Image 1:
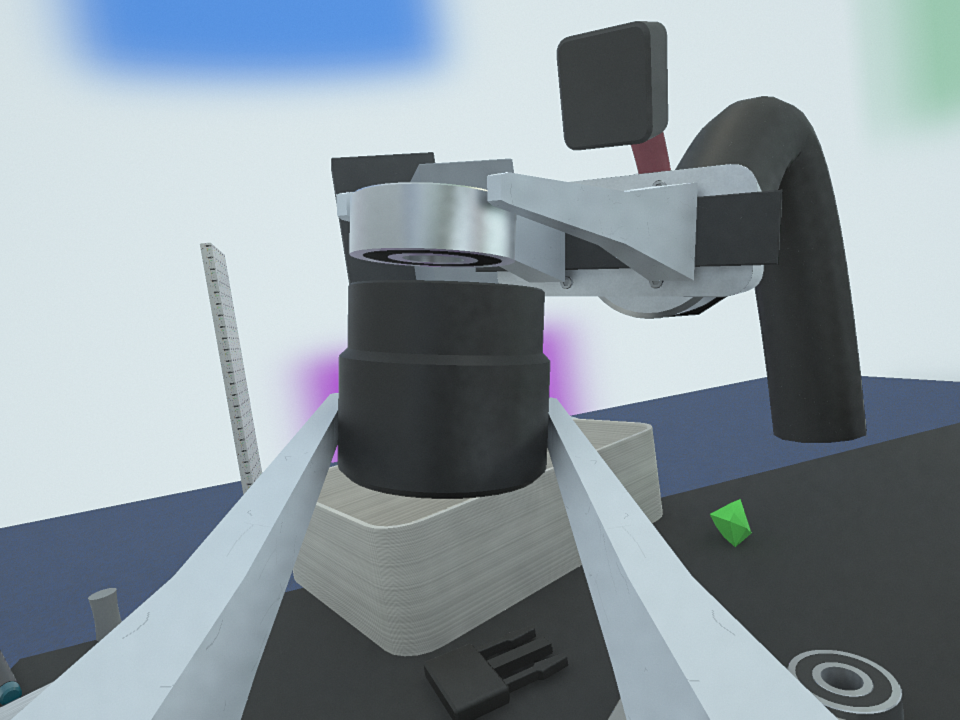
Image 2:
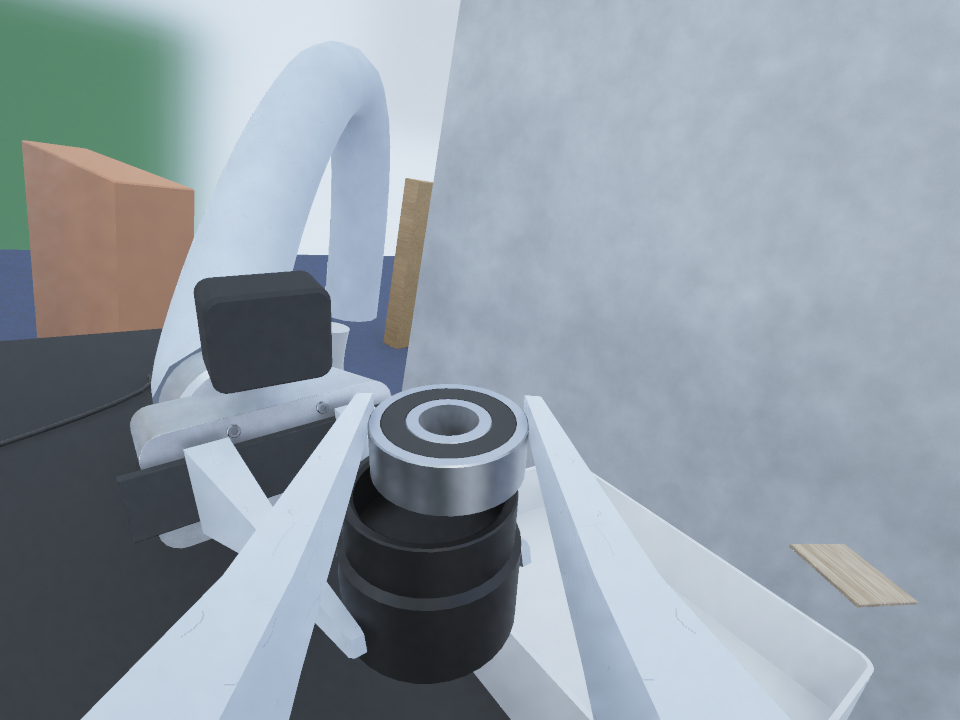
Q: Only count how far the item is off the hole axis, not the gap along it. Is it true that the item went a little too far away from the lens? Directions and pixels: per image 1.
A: Yes
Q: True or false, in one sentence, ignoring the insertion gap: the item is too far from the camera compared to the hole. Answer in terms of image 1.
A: True, it is too far from the camera.
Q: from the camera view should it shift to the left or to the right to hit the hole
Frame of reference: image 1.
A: to the right
